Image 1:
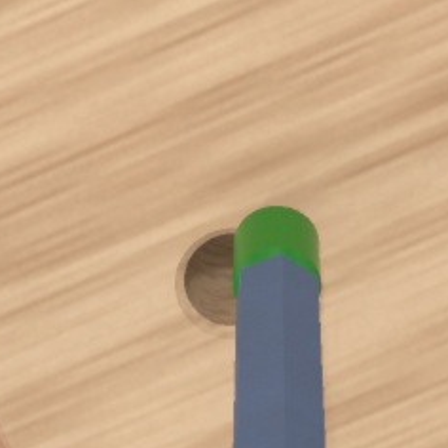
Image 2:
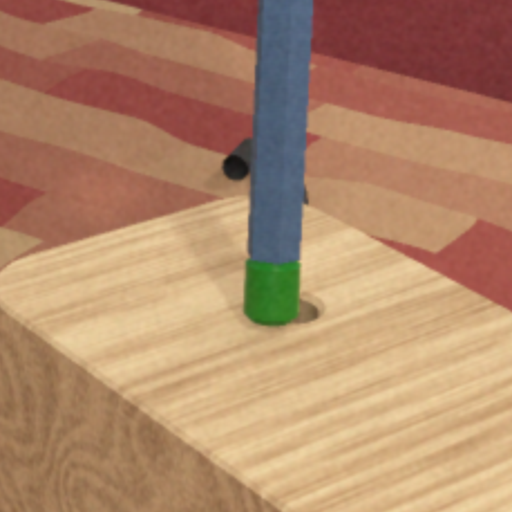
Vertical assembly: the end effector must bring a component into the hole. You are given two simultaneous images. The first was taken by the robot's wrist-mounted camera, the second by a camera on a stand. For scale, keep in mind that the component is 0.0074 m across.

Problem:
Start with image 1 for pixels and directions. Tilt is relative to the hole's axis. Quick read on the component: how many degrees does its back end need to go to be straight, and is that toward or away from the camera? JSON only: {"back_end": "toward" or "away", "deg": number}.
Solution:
{"back_end": "toward", "deg": 9}
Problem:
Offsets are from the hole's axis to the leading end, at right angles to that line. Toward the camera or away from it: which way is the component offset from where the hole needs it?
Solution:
Toward
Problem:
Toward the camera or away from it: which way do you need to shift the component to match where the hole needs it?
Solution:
Away
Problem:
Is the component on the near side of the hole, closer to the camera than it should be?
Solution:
Yes
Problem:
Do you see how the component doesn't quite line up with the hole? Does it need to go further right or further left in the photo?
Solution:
It needs to go further left.
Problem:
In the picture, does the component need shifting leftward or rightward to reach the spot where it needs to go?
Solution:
It needs shifting leftward.
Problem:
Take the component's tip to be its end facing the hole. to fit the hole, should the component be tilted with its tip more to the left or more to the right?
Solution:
left
